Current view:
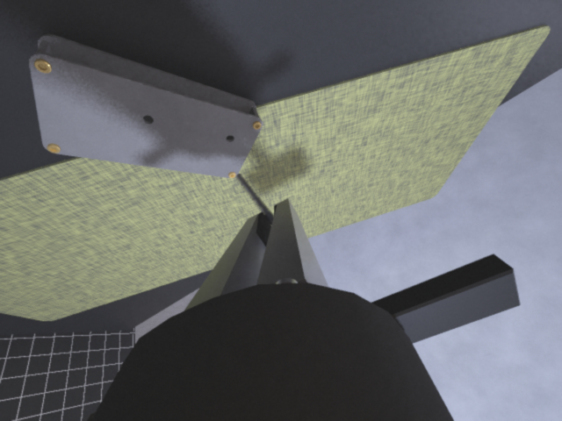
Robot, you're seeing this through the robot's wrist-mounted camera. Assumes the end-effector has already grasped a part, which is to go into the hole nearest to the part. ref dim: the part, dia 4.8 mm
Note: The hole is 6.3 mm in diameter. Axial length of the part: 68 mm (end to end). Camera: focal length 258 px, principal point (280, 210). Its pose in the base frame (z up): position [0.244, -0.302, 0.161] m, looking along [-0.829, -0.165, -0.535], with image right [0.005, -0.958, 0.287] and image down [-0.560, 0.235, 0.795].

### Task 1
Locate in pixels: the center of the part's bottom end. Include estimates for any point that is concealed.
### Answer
(238, 176)
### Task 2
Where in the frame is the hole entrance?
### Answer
(230, 138)
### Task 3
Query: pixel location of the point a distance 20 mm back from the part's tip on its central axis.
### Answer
(252, 194)
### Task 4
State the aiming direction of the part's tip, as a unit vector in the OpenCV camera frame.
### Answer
[-0.53, -0.62, 0.58]
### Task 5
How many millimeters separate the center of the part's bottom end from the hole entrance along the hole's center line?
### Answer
44.1 mm
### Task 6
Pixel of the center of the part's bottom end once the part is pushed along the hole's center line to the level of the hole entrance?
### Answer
(226, 134)
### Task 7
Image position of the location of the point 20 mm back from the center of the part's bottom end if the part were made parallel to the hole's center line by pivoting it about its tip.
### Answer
(245, 200)
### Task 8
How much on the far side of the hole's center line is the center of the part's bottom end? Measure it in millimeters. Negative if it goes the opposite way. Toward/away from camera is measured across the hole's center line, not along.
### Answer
-4.9
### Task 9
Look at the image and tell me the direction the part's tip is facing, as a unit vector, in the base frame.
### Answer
[-0.13, 0.26, -0.96]
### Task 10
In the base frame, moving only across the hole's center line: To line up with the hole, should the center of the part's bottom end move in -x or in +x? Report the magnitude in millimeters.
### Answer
-x, 4.8 mm
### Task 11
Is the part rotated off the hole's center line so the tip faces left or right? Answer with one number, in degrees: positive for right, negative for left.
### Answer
-16
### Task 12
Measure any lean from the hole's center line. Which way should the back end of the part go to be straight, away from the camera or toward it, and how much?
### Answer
Away from the camera, 7 degrees.
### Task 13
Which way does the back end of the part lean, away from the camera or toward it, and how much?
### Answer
Toward the camera, 7 degrees.
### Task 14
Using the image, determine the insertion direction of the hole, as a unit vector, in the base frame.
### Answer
[0.00, 0.00, -1.00]
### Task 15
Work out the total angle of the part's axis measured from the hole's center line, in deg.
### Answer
17°
